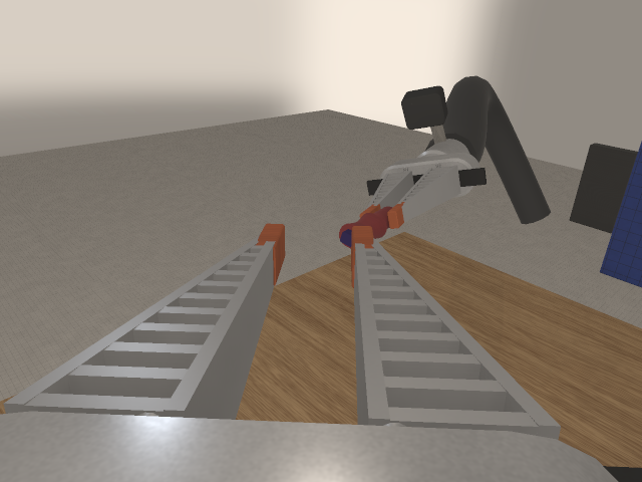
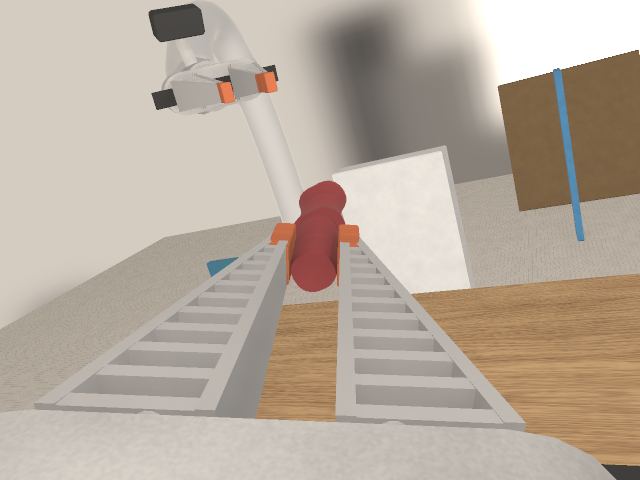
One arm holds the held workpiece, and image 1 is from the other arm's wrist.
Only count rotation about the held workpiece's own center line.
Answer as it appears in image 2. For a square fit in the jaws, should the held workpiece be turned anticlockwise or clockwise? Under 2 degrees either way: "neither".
clockwise
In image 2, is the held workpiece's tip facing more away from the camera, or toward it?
away
